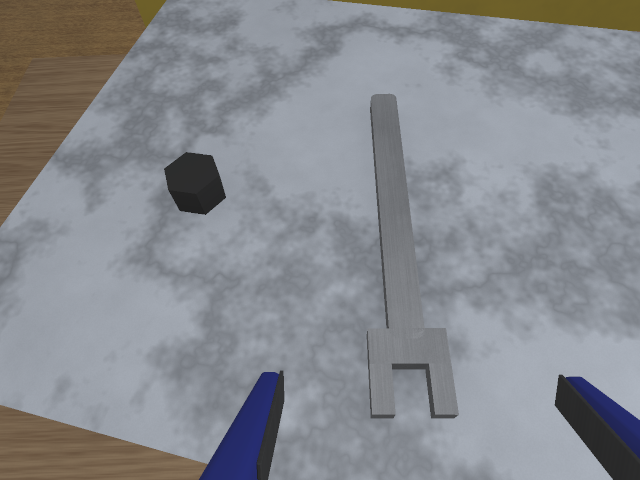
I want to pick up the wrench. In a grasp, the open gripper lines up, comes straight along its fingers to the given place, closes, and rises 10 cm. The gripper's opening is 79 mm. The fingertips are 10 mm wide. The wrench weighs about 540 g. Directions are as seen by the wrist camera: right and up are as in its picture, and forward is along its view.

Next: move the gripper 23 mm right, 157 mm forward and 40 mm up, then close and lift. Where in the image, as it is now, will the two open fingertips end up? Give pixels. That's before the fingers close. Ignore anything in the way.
(338, 245) and (460, 245)

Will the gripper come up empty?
No

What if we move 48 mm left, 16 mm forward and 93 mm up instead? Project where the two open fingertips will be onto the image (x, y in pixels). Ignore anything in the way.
(144, 91) and (381, 88)

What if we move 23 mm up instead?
(284, 306) and (556, 308)

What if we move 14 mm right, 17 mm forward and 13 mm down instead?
(331, 406) and (572, 410)

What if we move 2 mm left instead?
(277, 385) and (549, 389)

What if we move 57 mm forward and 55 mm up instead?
(295, 213) and (482, 213)

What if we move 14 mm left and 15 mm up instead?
(237, 335) and (508, 338)

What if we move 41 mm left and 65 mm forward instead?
(203, 336) and (381, 338)

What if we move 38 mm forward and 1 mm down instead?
(292, 354) and (501, 357)
